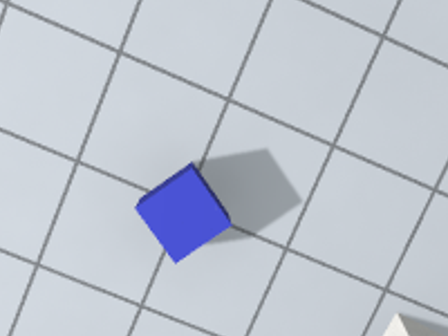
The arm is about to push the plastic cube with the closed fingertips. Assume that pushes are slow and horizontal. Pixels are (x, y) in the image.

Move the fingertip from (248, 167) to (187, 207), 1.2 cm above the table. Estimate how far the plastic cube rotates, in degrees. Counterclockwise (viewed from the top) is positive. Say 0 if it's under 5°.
0
